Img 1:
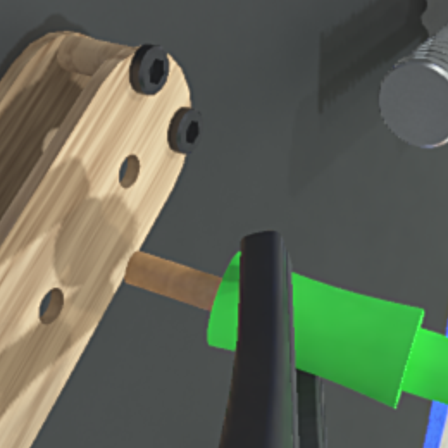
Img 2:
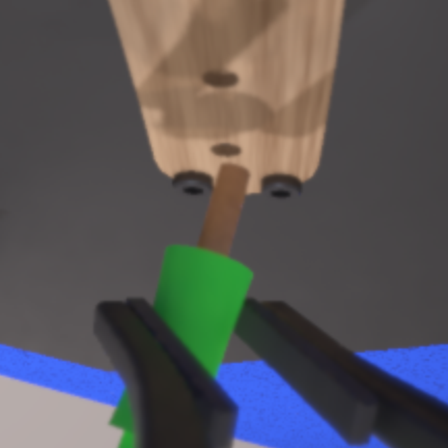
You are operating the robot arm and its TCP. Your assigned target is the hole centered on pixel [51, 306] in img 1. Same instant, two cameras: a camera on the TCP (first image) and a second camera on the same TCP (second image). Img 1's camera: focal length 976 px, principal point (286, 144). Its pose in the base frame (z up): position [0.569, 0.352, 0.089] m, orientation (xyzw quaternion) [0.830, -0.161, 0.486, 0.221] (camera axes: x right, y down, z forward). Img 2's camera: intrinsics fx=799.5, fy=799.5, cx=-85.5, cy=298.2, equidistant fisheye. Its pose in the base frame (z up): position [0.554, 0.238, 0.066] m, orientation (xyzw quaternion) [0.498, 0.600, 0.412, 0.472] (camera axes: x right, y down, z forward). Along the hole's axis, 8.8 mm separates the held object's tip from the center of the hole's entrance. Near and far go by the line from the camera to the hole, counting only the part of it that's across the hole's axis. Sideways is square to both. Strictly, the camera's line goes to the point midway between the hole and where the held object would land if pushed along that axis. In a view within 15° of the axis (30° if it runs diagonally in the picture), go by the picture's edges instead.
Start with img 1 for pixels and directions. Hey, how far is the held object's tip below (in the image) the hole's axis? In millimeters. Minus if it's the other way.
-7.7

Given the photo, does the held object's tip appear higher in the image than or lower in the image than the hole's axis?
Higher

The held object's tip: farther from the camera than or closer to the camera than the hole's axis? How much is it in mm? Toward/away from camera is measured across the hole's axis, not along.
Farther, 0.4 mm

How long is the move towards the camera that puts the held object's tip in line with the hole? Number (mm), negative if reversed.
0.4

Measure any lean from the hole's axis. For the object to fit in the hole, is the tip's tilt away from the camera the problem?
No

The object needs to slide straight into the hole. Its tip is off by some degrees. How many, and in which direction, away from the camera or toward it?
14 degrees, toward the camera.

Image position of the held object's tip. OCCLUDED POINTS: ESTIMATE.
(131, 266)

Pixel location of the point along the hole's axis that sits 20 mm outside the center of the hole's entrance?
(184, 354)

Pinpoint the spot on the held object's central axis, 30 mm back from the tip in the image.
(365, 343)

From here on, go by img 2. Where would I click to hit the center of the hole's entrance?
(220, 79)

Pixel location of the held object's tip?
(235, 169)

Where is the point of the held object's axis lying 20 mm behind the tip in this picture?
(192, 319)

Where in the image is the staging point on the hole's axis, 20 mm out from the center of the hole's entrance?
(217, 231)

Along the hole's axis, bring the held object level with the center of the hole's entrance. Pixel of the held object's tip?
(236, 108)

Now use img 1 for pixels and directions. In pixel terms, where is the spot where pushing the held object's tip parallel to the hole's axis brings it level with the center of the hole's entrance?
(75, 248)
